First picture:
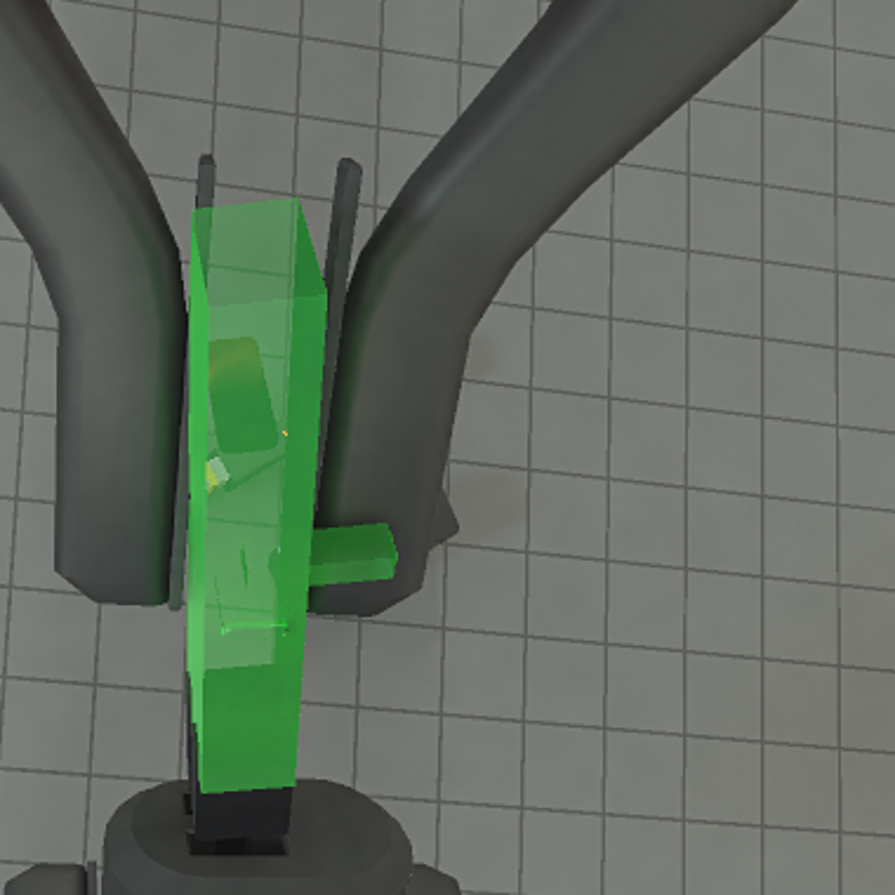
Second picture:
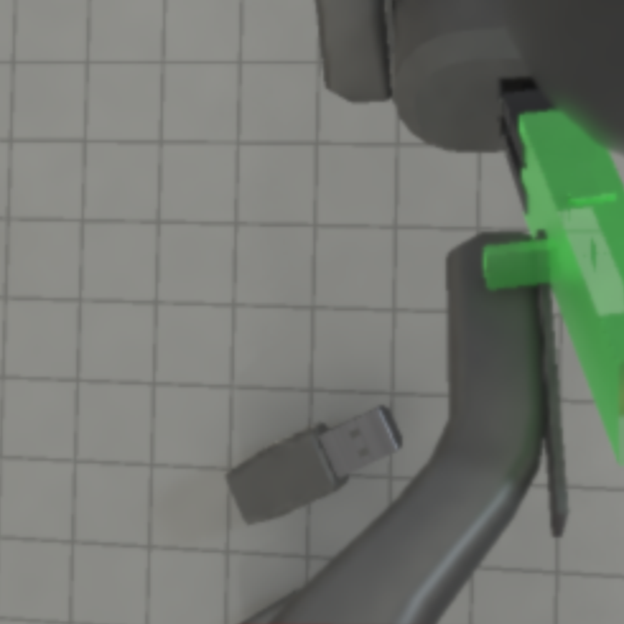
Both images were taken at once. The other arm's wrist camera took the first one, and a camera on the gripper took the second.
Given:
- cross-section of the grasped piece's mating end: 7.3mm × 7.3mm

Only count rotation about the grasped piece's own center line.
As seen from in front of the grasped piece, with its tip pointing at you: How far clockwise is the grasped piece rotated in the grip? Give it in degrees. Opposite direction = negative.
6
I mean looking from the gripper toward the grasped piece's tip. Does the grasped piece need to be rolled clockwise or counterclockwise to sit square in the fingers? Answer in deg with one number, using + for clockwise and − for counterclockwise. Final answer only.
6
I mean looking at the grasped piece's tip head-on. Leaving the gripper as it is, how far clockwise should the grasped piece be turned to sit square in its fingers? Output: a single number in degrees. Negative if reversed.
-6
